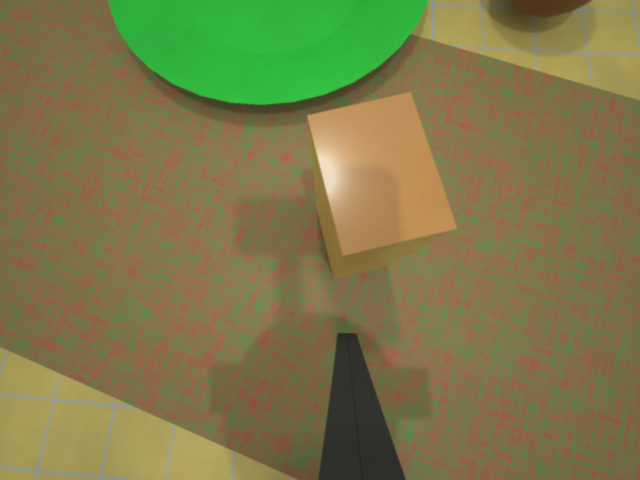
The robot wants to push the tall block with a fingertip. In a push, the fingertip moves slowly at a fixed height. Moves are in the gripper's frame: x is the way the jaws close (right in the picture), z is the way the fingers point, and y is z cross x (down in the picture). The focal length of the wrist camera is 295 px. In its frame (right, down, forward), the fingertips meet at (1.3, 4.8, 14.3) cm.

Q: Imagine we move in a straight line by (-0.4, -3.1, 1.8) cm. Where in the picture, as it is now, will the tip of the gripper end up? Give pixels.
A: (338, 264)

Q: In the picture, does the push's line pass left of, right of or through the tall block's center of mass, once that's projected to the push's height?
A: Left of it

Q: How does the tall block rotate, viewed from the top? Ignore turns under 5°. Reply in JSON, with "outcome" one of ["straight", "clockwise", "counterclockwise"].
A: {"outcome": "clockwise"}
